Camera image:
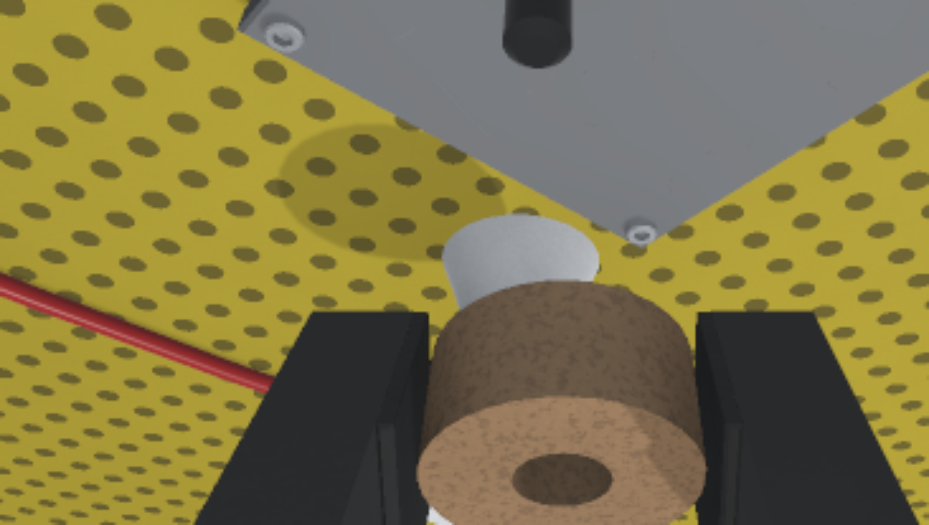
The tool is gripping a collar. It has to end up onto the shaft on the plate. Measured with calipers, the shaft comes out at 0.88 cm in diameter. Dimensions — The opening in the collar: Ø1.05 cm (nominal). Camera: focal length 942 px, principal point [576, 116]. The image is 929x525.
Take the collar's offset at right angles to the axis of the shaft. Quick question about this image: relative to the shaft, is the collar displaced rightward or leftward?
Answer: It's displaced rightward.
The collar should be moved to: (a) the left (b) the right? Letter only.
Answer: a
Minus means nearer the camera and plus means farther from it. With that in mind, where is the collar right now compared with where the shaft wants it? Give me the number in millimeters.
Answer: +19.6 mm
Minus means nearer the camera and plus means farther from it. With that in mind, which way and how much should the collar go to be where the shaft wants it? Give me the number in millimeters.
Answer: -19.6 mm
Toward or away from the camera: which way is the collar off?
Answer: Away from the camera
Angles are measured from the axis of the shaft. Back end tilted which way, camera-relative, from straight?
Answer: Toward the camera.
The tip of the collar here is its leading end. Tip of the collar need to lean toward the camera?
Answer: Yes
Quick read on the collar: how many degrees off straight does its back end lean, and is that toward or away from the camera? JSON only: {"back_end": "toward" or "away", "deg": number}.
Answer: {"back_end": "toward", "deg": 7.5}
